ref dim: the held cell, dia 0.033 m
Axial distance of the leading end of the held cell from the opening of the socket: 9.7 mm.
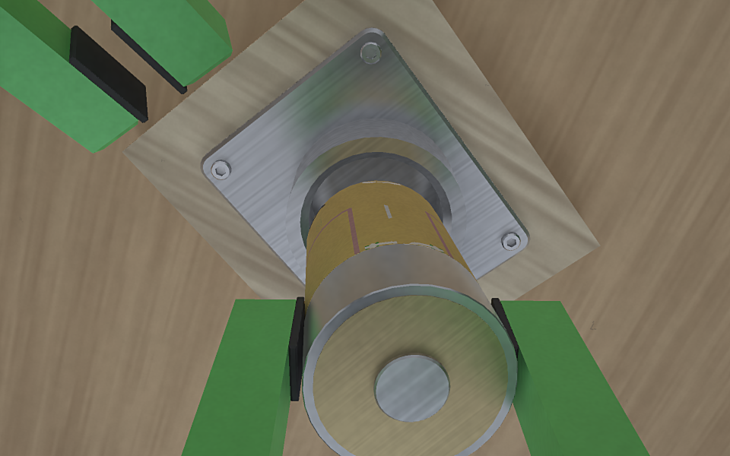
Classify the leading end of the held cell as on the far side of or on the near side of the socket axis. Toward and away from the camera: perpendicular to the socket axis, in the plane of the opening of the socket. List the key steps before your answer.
Tip at (375, 247), socket at (376, 225)
Gap along the axis ≈ 9.7 mm
Pushed straight in, it lands at (374, 231)
Its miss has a component of 6.0 px to the far side
Scale that way ≈ 3.65 px/mm
Offset = 6.0 / 3.65 = 1.6 mm
=> far side
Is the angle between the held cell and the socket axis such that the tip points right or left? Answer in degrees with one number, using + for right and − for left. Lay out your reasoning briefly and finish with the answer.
Tip at (375, 247)
50 mm back along its center line: (402, 349)
If it were straight, that would be at (383, 371)
The difference has a component of 19.8 px right
At about 5.96 px/mm, that's 19.8 / 5.96 = 3.3 mm
Its rear end leans asin(3.3 / 50) = 4° that way, so its tip points left
=> -4
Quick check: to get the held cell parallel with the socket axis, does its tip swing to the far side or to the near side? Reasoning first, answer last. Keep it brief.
If it were straight, the held cell would be seen about 25° from end-on
It's seen about 21° from end-on
Its rear end leans 25 - 21 = 4° to the near side, so its tip points to the far side
=> near side
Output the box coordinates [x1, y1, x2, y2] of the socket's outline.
[308, 159, 443, 285]
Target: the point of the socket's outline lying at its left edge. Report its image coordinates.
(308, 229)
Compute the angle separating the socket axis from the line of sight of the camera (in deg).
23 degrees
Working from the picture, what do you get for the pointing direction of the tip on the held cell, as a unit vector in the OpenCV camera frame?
[-0.07, -0.31, 0.95]
